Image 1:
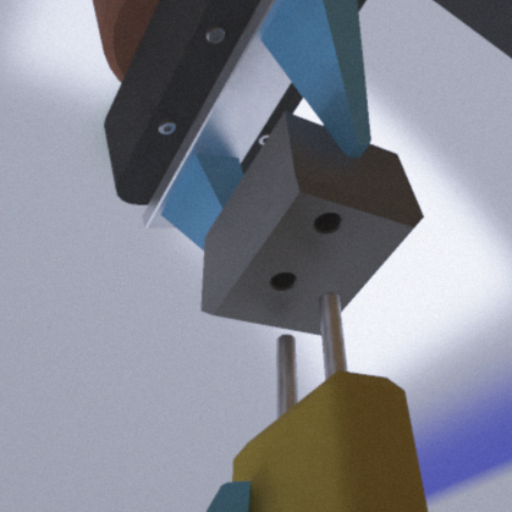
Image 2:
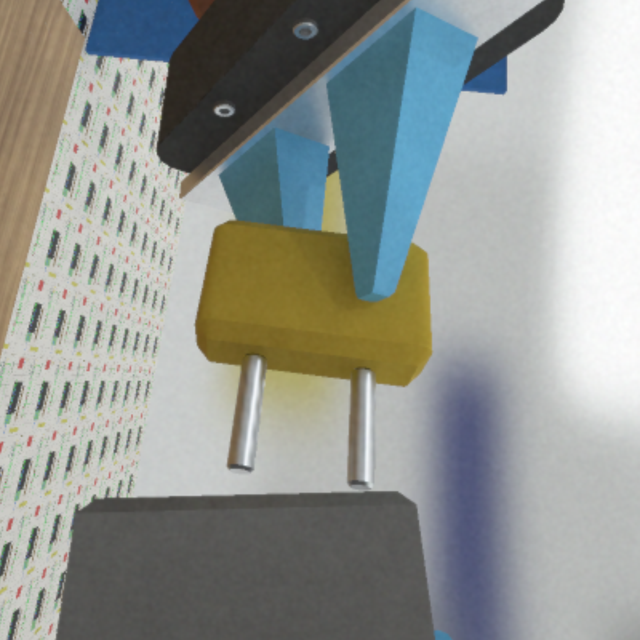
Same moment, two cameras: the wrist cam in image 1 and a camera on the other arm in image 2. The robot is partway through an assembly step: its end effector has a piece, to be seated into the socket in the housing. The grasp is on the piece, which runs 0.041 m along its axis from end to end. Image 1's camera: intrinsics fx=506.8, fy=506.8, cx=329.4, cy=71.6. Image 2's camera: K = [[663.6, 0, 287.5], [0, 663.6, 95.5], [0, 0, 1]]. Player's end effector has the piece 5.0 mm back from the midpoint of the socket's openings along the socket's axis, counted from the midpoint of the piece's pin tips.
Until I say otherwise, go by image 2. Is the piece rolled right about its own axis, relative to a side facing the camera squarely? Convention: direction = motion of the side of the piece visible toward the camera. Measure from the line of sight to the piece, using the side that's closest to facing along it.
Yes
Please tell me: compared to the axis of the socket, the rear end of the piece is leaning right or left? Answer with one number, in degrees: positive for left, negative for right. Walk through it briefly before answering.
Tip at (299, 479)
30 mm back along its center line: (314, 298)
If it were straight, that would be at (293, 297)
The difference has a component of 21.3 px right
At about 5.35 px/mm, that's 21.3 / 5.35 = 4.0 mm
Its rear end leans asin(4.0 / 30) = 8° that way, so its tip points left
Answer: -8
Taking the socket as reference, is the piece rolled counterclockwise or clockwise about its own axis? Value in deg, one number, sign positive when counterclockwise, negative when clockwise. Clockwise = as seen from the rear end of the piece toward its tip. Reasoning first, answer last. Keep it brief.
Across its tip, its midline runs from (226, 469) to (373, 489)
Matched to the socket, that would run from (226, 470) to (374, 489)
So it's rolled about 1° counterclockwise
Answer: 1
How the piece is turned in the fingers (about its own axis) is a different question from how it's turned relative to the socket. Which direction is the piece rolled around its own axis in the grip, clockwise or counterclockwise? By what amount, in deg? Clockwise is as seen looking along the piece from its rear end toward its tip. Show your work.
Across its tip, its midline runs from (226, 469) to (373, 489)
Square in the fingers, that would run from (236, 461) to (359, 496)
So it's rolled about 29° clockwise
Answer: 29° clockwise
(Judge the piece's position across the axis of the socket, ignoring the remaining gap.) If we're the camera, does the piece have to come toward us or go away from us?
toward us
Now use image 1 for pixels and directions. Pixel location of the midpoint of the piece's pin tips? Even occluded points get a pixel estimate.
(306, 317)
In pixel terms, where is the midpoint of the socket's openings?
(305, 253)
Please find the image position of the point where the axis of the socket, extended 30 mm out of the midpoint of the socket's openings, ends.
(328, 408)
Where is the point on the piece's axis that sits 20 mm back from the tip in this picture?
(312, 425)
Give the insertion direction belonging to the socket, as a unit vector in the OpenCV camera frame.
[-0.16, -0.52, 0.84]
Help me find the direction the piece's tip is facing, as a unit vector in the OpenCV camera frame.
[-0.10, -0.62, 0.78]
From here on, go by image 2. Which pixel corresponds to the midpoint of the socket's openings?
(214, 510)
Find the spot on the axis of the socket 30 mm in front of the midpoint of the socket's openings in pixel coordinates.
(221, 308)
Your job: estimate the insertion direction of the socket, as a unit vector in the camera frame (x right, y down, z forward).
[0.03, 0.75, -0.67]
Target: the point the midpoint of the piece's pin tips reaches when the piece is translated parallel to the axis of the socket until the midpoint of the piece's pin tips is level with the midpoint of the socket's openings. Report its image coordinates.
(301, 517)
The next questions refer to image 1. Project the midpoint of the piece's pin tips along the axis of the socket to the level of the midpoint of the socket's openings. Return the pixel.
(303, 297)
